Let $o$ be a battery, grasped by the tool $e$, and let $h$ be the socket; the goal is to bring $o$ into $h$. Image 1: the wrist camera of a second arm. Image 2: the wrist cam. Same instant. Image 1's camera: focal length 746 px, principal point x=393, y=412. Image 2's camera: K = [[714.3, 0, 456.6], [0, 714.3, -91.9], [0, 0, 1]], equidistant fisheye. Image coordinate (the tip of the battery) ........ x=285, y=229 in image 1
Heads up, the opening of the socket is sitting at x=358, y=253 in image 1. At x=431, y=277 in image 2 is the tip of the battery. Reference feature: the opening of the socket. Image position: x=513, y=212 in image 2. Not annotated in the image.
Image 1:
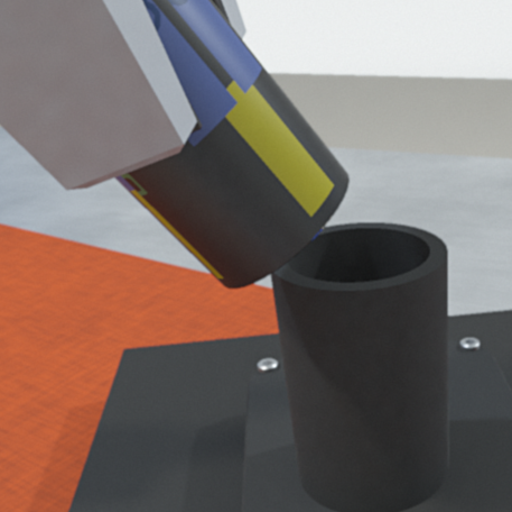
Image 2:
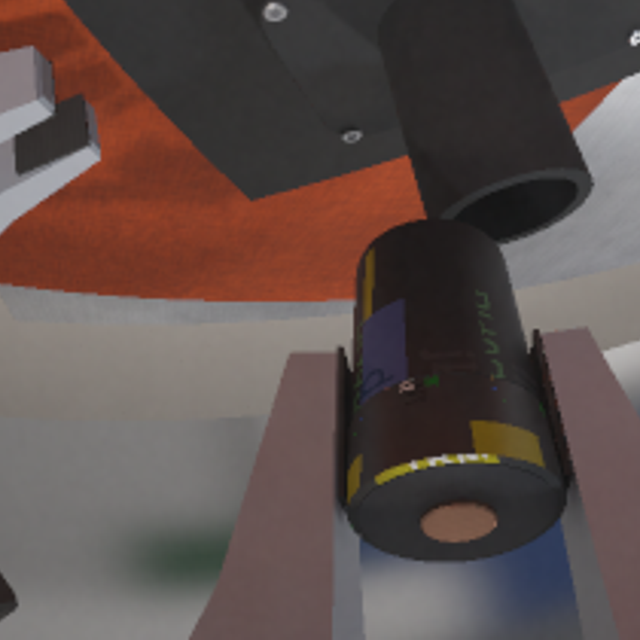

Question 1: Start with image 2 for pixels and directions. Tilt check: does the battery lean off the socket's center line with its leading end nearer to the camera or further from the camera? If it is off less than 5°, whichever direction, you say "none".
further
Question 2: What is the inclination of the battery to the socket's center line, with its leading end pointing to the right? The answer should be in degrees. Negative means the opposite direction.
4
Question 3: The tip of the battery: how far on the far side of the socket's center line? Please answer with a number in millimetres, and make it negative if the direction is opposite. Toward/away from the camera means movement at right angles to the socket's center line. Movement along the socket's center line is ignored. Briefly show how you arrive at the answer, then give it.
Image 2: leading end at x=431, y=277, socket at x=513, y=212
Image 1: leading end at x=285, y=229, socket at x=358, y=253
Let g be the gap along the axis, d the offset away from image 2's camera, and s the offset to the right in image 2
s ≈ -17.9 mm
In image 2 it looks 6.3 mm out along the axis: 0.93 g + 0.37 d + 0.02 s = 6.3
In image 1 it looks -11.1 mm across the axis (right is positive): 1.0 d - 0.02 s = -11.1
Solving: g = 11.7 mm, d = -11.5 mm
So: -11.5
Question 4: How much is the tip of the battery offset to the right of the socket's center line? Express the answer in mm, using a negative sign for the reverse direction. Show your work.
Leading end at x=431, y=277, socket at x=513, y=212
Gap along the axis ≈ 11.8 mm
Pushed straight in, it lands at x=415, y=218
Its miss has a component of 96.0 px to the left
Scale that way ≈ 5.36 px/mm
Offset = 96.0 / 5.36 = 17.9 mm
So: -17.9
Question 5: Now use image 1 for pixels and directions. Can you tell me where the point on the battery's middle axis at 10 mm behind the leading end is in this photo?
x=240, y=179
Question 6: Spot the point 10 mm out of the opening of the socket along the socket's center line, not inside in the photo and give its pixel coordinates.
x=354, y=199
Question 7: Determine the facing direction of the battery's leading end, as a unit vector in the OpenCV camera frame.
[0.58, 0.60, 0.54]
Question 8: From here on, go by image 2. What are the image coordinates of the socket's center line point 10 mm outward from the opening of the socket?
x=530, y=257
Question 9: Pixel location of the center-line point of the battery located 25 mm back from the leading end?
x=442, y=378
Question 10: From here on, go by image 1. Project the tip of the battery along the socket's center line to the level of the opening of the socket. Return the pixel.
x=293, y=298
